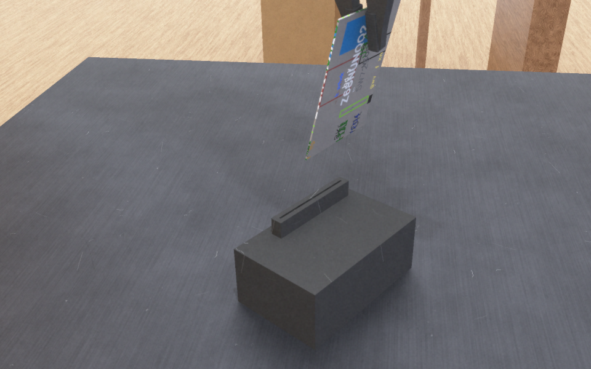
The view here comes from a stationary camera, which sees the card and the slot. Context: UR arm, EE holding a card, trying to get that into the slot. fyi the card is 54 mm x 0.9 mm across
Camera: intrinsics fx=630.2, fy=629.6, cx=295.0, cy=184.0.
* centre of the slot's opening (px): (311, 198)
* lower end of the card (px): (335, 141)
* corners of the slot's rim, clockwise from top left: (280, 217), (339, 180), (340, 181), (281, 217)
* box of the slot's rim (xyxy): [280, 180, 340, 217]
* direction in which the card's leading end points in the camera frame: [-0.17, 0.74, 0.66]
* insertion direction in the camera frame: [0.02, 0.86, 0.51]
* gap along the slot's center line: 28 mm
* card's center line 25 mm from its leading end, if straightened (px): (336, 102)
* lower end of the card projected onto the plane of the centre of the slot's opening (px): (334, 183)

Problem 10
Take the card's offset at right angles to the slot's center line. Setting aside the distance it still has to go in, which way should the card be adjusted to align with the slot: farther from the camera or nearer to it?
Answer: Nearer

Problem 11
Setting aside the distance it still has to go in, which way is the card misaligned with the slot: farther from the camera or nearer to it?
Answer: Farther

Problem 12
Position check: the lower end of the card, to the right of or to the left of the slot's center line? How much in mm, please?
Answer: 14 mm right

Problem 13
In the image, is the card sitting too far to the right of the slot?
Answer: Yes

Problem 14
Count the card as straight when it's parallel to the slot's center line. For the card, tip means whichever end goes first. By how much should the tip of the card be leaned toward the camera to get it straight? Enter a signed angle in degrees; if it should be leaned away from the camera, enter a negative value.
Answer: 10.7°

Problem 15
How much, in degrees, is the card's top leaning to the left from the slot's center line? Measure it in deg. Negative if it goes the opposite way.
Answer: -11.1
